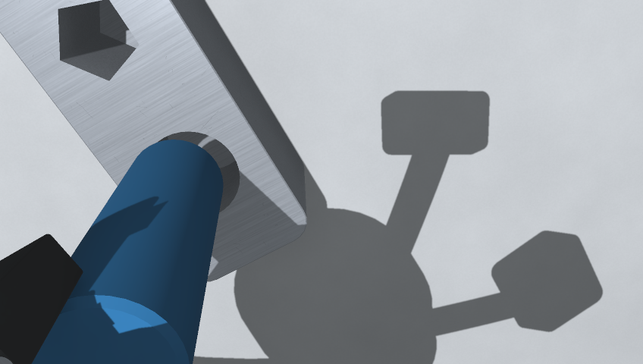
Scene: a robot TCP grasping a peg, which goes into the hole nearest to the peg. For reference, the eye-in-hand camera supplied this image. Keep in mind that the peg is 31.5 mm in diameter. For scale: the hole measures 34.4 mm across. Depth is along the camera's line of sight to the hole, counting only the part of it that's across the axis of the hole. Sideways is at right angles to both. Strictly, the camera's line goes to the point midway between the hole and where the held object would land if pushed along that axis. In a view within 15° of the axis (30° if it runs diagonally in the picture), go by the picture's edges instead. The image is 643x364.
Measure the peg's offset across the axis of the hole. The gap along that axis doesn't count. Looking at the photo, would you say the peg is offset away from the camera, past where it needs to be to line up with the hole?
No
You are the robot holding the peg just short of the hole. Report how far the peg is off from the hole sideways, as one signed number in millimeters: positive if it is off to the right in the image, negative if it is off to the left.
-4.0 mm
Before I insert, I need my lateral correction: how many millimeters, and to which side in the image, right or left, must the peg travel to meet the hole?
4.0 mm, right
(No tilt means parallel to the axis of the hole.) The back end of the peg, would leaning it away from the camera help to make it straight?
Yes
